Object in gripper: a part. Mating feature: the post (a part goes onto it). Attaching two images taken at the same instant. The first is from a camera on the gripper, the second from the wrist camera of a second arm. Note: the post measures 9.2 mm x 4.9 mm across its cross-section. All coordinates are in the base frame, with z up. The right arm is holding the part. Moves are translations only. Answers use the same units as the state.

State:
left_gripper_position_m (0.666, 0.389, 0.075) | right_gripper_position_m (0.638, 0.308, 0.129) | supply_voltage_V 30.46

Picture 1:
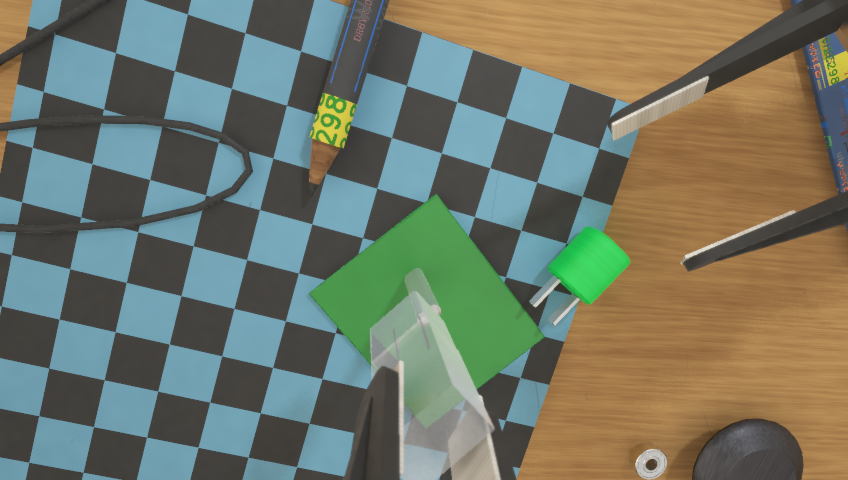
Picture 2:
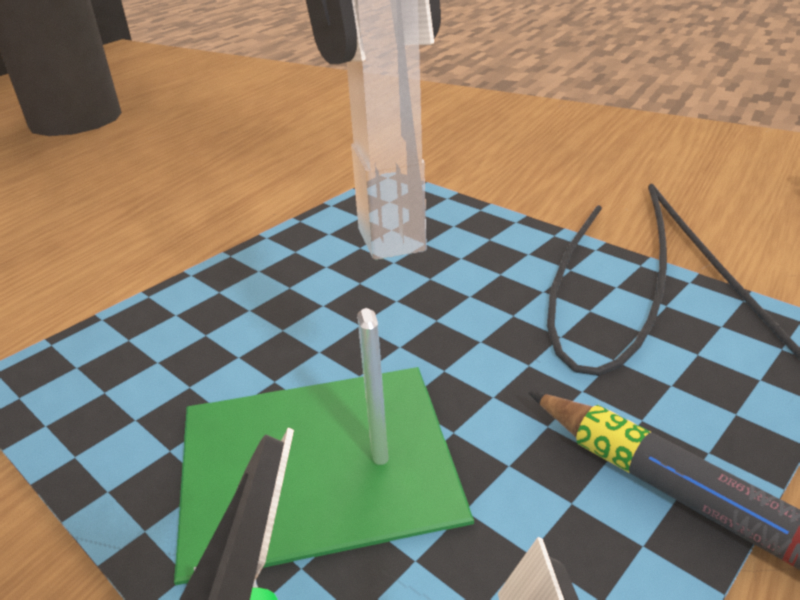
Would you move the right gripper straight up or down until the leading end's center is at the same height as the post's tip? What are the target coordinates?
(0.638, 0.308, 0.109)
